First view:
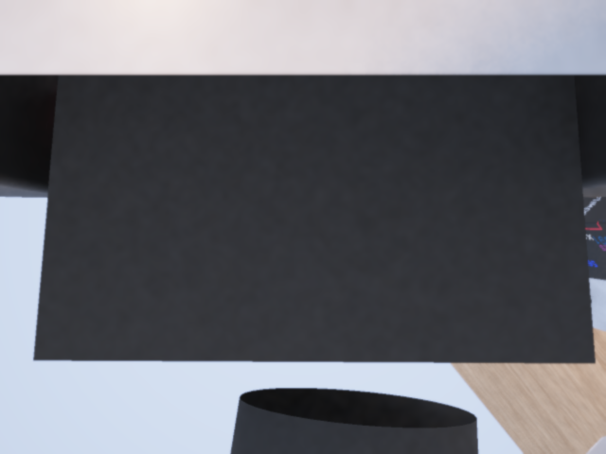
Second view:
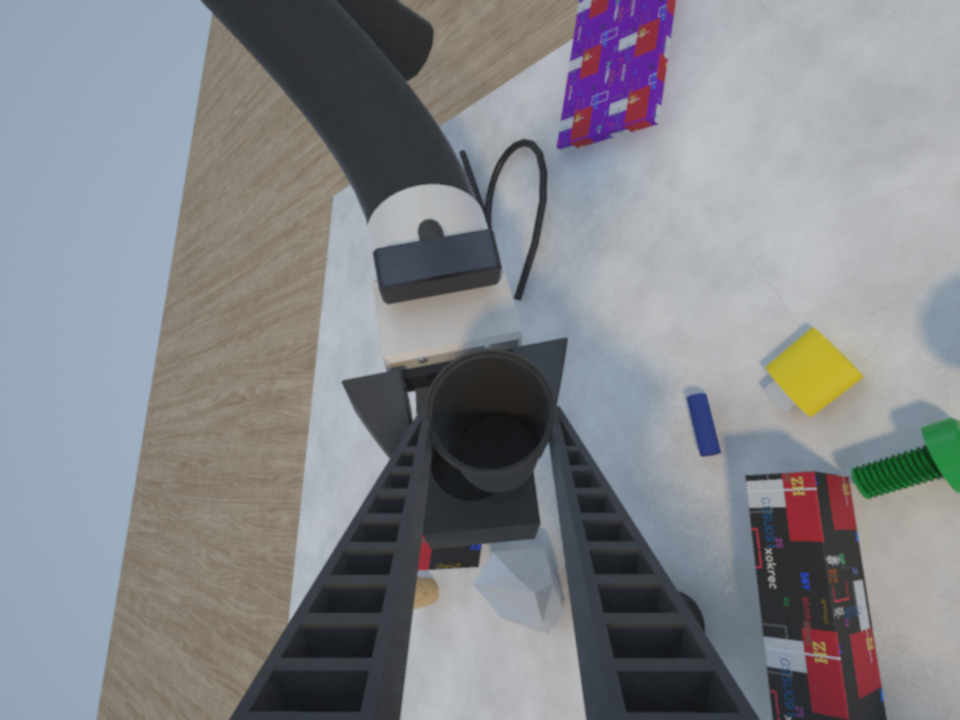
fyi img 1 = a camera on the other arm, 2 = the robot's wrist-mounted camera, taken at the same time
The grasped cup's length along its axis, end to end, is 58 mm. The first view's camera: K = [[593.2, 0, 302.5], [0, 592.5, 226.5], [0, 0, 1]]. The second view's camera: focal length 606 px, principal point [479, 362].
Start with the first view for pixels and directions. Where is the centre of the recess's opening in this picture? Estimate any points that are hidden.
[279, 350]
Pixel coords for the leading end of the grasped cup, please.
[355, 404]
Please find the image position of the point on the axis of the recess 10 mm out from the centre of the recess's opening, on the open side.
[278, 419]
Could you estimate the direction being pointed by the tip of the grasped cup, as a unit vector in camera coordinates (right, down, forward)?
[0.07, -0.99, 0.15]
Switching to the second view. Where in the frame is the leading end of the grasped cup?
[497, 452]
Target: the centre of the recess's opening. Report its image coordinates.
[471, 459]
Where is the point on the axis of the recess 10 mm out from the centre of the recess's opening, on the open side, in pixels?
[470, 452]
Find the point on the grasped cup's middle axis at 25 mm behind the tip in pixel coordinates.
[494, 436]
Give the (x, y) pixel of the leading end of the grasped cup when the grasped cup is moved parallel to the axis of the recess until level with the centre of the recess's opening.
[497, 457]
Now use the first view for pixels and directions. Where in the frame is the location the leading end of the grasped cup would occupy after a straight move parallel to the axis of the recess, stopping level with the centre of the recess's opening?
[355, 350]
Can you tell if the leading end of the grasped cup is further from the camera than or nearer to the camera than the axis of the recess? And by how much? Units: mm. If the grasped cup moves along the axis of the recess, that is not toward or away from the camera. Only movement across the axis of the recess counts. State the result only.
Further, 2.2 mm
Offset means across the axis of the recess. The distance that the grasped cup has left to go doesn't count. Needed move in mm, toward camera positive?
2.2 mm
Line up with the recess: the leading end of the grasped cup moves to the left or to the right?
Left
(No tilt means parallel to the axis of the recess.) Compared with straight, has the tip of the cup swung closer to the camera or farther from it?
closer
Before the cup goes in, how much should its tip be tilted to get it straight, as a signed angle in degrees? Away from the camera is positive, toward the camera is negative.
+1.7°
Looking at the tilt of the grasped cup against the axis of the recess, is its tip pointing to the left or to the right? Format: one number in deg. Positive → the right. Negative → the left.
3.7
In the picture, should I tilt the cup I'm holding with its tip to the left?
Yes
